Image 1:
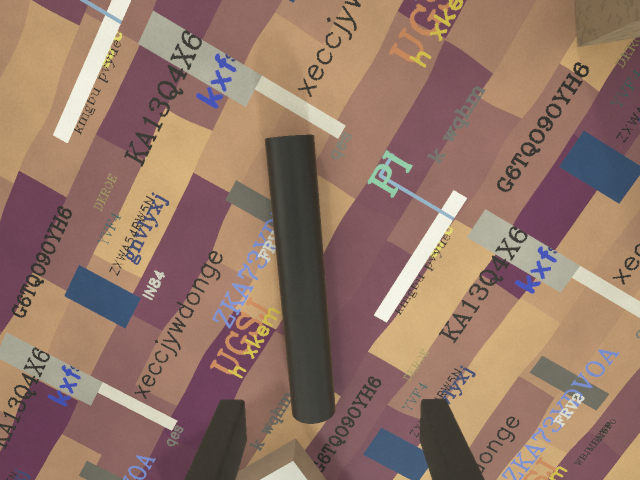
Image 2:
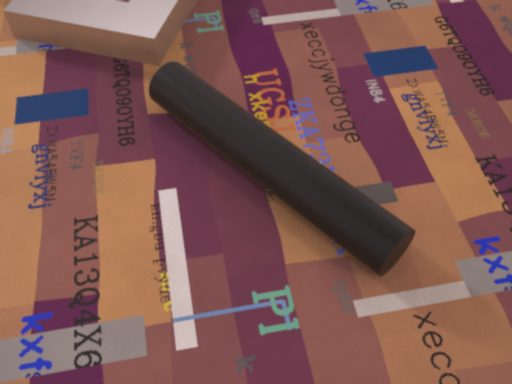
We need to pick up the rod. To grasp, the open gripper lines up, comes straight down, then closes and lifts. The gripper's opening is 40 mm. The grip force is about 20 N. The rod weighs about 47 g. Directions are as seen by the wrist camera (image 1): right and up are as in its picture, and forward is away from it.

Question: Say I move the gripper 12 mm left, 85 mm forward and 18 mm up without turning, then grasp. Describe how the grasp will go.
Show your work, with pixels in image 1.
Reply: Open fingertips: (251, 294) and (344, 294)
Their height above the table: 30 mm
Way in: clear.
Between the pads: nothing. They close 8 mm short of it.
Answer: The fingers miss it, and close on air.

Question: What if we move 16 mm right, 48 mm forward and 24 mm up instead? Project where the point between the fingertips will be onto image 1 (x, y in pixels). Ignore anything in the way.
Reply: (375, 290)

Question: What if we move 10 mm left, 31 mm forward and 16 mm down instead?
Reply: (295, 428)
